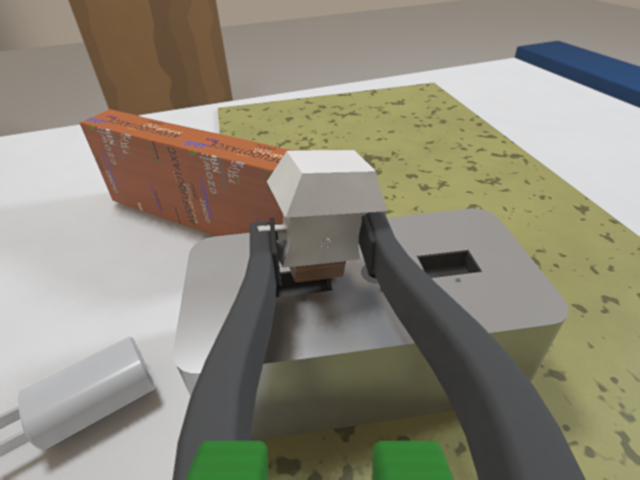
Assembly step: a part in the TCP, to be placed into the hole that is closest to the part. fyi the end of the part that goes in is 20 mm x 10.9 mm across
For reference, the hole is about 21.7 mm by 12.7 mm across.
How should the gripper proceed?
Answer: Swing the part's top 9 deg to the left and 7 deg nearer to the camera, pivoting on its tip. Roll it 11 deg clockwise, as seen from its top. Shift the part 5.5 mm to the left and 2.2 mm nearer to the camera. Then slide it straight in.
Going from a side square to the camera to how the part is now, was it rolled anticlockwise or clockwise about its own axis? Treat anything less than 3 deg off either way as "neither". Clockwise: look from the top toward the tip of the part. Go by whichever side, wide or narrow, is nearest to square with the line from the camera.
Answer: Anticlockwise
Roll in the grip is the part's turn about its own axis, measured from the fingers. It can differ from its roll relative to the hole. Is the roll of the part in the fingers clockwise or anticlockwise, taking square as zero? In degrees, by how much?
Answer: Anticlockwise, 11 deg
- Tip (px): [315, 271]
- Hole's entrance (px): [301, 281]
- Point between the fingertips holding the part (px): [317, 228]
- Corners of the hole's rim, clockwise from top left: [273, 273], [326, 267], [331, 289], [275, 296]
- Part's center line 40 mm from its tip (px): [327, 178]
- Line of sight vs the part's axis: 53 deg
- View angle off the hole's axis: 45 deg
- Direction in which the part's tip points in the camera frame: [-0.12, 0.84, 0.53]
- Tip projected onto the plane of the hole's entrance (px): [315, 276]
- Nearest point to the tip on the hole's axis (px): [301, 276]
